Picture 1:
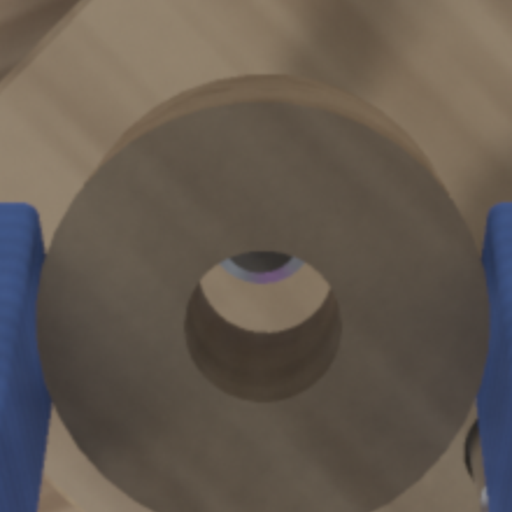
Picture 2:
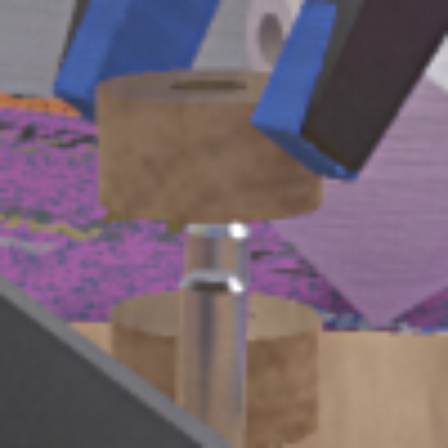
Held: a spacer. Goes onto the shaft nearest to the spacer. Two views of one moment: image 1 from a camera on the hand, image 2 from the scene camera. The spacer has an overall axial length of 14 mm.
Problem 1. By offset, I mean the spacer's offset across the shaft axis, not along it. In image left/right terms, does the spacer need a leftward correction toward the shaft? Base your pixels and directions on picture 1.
Yes
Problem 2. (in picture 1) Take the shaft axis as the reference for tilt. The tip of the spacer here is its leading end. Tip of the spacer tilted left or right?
Left
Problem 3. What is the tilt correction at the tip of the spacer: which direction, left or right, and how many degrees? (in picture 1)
Right, 3.0°
